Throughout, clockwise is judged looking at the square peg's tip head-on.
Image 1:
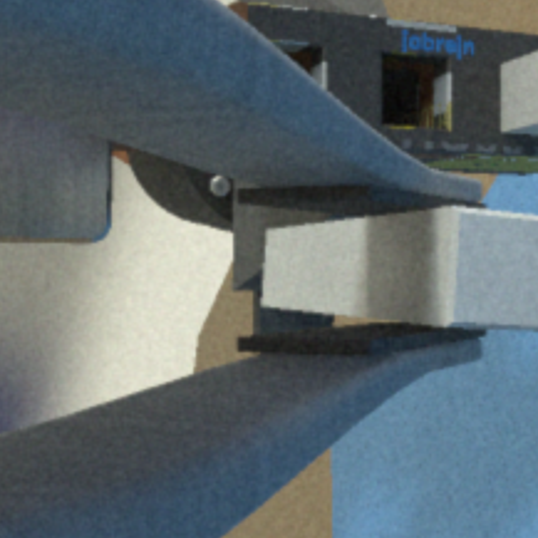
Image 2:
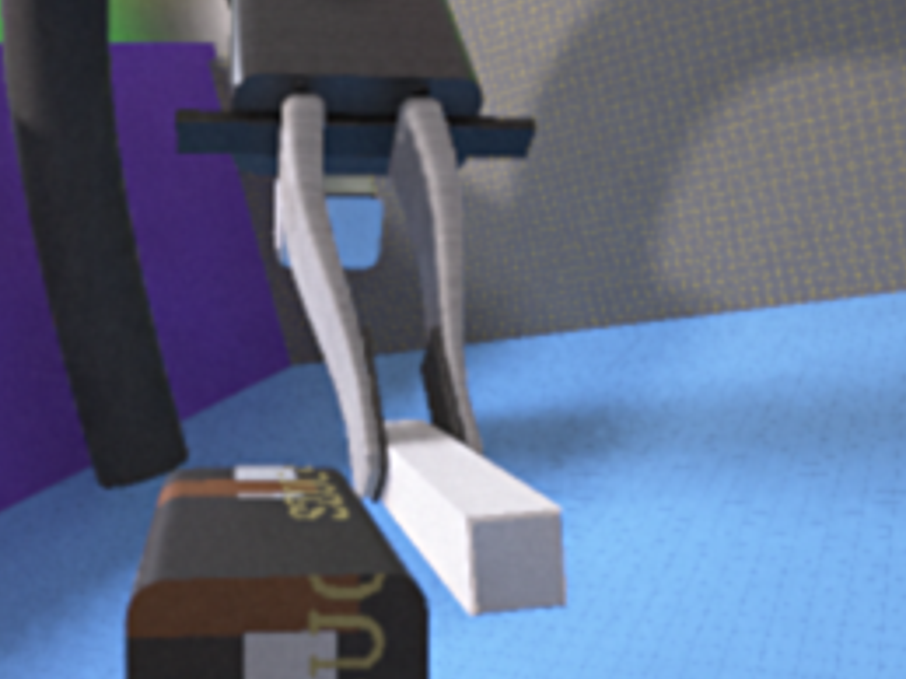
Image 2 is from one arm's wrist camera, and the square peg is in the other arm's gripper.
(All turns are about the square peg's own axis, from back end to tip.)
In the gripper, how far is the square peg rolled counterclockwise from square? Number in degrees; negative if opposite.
+4
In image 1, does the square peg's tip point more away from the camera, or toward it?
away
